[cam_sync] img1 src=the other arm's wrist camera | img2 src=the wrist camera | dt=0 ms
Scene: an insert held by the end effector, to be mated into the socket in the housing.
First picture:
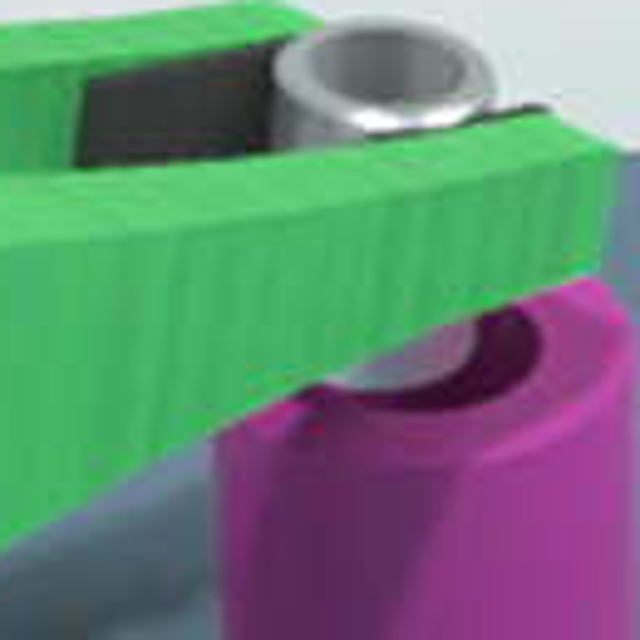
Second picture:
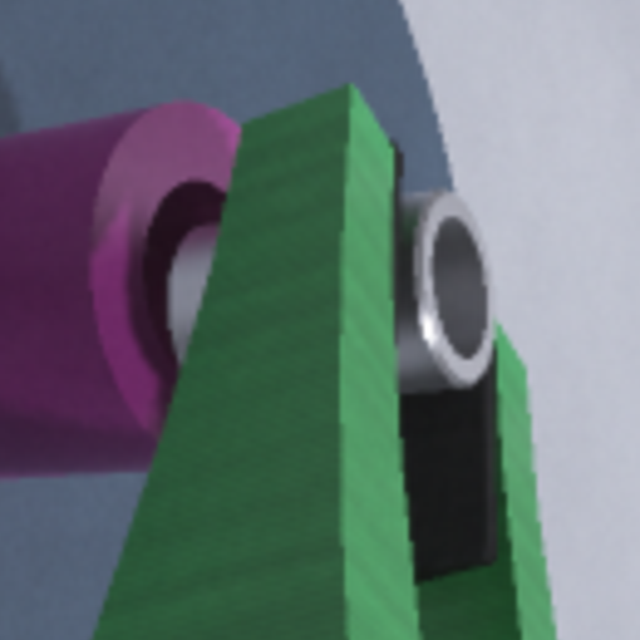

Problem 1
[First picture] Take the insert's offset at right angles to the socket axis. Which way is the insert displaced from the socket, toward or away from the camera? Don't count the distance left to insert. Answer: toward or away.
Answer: toward
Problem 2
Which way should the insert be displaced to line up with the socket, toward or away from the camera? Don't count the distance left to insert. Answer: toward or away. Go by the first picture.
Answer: away
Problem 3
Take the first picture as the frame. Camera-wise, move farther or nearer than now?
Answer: Farther
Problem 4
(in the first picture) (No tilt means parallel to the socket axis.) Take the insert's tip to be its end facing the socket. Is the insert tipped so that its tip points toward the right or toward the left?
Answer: Its tip points toward the left.
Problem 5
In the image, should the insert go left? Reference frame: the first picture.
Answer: No
